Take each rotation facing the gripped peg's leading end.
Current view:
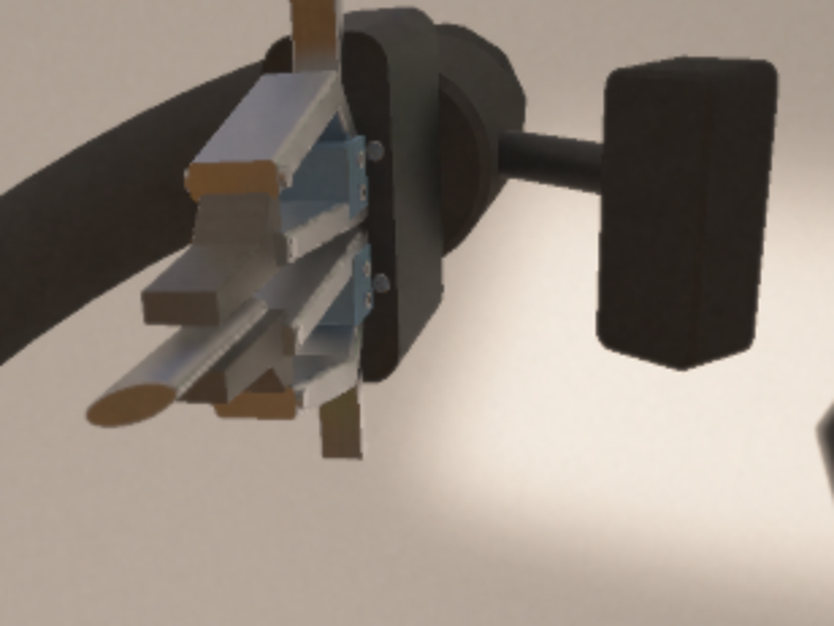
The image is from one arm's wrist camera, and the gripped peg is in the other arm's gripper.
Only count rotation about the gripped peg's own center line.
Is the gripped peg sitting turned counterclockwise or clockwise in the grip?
counterclockwise
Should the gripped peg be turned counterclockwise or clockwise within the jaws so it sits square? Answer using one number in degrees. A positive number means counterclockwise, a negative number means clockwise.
-18
